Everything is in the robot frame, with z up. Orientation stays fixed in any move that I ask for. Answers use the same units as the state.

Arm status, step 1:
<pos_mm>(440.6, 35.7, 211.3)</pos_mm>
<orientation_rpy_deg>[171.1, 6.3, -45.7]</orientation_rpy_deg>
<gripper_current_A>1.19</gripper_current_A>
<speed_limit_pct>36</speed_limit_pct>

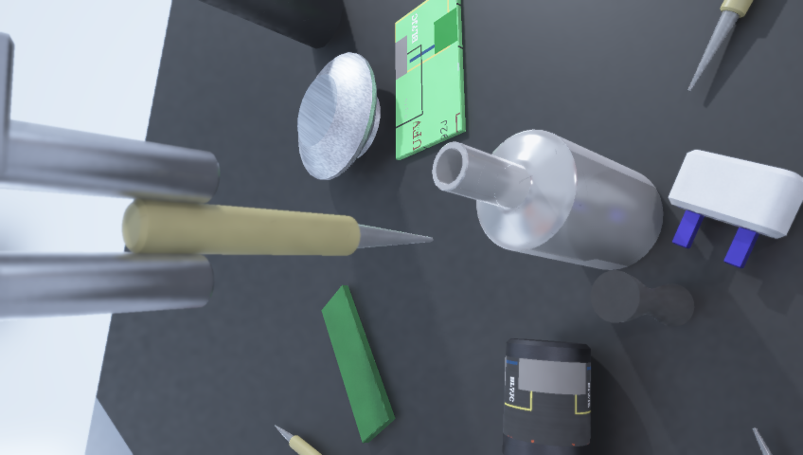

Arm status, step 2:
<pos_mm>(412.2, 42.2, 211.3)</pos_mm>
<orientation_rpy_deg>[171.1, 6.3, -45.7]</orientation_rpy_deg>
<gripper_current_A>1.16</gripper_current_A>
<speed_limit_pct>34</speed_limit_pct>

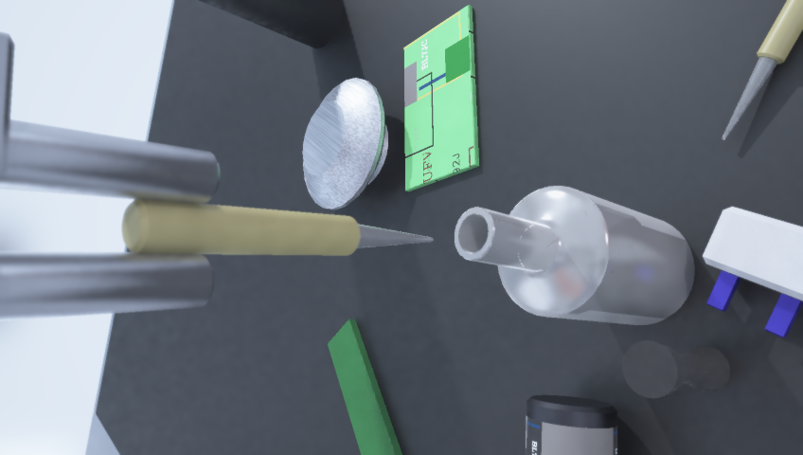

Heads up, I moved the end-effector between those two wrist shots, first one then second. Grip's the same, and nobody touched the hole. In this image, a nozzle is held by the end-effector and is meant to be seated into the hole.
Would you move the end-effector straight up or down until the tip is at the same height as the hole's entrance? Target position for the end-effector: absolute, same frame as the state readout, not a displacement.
(412.2, 42.2, 191.6)

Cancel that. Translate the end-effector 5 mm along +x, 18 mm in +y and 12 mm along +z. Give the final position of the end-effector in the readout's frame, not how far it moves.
(417.2, 60.2, 223.3)
